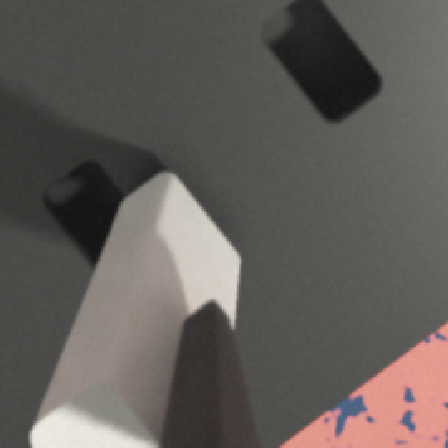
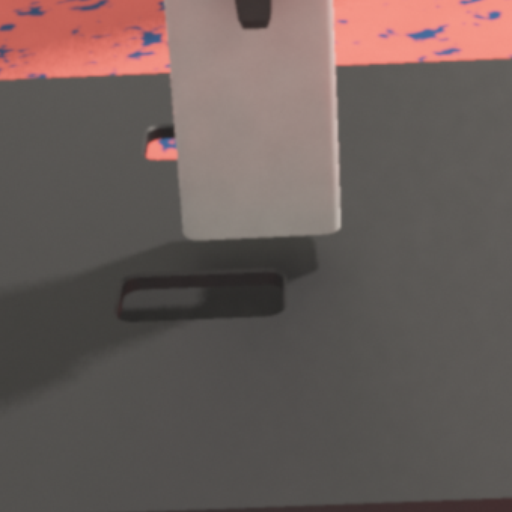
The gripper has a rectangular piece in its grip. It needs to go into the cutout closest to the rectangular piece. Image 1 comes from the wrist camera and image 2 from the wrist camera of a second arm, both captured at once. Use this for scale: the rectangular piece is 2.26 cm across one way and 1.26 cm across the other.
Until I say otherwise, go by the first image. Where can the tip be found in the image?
(179, 234)

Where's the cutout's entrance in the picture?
(101, 225)

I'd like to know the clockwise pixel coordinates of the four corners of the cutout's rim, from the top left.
(37, 197), (91, 156), (165, 252), (111, 293)

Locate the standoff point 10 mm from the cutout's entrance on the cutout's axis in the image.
(92, 250)

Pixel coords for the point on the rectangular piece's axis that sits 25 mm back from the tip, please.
(161, 314)

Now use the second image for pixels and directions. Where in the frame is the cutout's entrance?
(201, 294)

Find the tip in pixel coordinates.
(261, 214)

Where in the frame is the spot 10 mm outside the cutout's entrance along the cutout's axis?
(196, 231)

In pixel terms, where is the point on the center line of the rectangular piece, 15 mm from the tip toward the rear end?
(256, 123)

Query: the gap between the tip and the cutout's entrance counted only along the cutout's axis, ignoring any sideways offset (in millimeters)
5.7

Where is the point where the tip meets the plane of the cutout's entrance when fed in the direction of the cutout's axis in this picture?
(263, 249)

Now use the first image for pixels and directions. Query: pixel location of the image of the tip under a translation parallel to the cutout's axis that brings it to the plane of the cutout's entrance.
(181, 221)

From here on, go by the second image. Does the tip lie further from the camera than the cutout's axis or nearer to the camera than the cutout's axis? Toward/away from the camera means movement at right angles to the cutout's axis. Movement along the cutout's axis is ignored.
further

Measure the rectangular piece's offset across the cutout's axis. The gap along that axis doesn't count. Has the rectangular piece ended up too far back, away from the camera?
Yes

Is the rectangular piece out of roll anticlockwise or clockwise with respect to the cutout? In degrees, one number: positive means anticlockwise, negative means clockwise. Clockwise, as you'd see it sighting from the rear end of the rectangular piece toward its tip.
1

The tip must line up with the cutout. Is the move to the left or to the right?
left

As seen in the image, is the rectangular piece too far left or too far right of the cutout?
Too far right

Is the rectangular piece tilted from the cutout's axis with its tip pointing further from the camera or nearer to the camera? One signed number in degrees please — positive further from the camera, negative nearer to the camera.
4
